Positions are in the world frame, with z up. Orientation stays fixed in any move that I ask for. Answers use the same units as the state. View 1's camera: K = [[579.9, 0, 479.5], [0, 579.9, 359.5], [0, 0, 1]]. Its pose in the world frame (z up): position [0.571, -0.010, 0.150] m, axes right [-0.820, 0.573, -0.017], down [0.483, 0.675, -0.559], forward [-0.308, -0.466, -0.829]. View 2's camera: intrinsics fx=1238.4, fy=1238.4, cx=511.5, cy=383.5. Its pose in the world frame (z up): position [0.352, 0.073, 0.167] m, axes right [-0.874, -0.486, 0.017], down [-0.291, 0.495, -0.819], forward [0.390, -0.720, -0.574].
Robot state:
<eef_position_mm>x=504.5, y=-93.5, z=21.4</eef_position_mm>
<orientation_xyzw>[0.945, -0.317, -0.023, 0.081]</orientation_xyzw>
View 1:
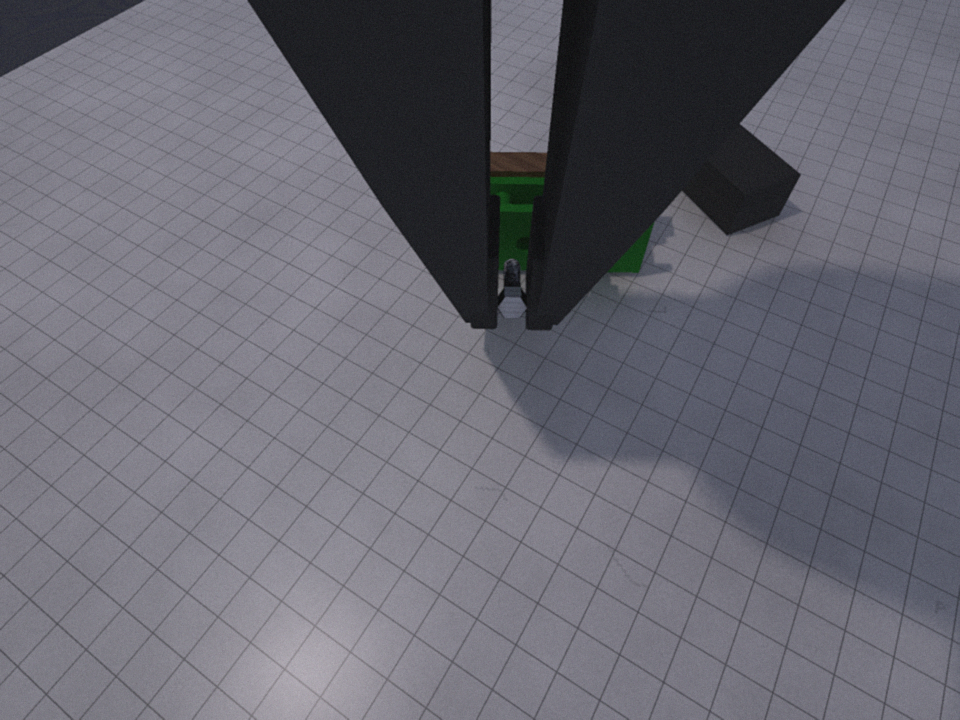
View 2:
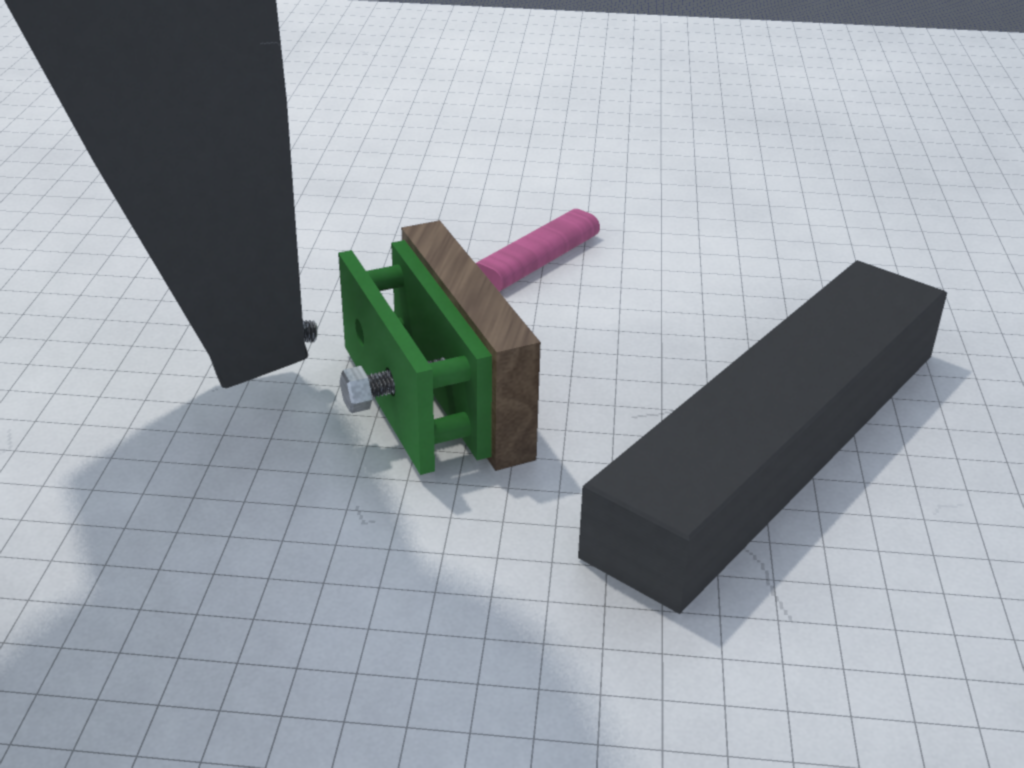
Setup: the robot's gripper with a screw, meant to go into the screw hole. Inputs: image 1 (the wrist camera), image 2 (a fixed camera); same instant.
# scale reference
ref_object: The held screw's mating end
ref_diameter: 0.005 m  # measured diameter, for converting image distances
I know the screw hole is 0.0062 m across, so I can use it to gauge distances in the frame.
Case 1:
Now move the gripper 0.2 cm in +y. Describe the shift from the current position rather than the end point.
x=0.0, y=2.0, z=0.0
